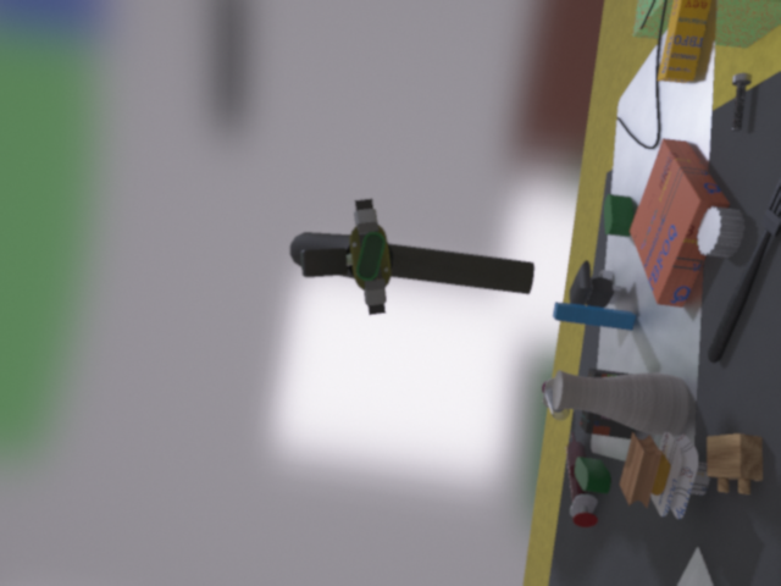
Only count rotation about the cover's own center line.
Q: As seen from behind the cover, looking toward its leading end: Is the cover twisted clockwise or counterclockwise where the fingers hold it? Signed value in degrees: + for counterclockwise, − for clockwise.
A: 21
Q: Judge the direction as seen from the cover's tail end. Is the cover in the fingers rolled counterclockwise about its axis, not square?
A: Yes
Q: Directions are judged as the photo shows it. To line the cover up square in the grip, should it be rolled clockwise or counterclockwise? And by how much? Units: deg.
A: 21° counterclockwise
